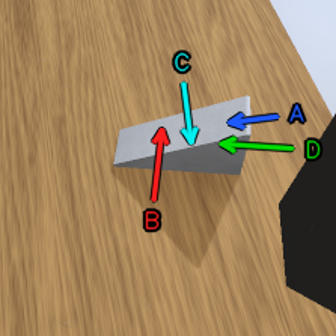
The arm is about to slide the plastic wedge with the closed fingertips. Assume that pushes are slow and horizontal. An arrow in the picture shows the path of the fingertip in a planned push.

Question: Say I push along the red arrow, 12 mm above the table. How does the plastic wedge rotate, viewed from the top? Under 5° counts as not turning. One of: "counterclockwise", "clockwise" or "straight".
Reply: clockwise
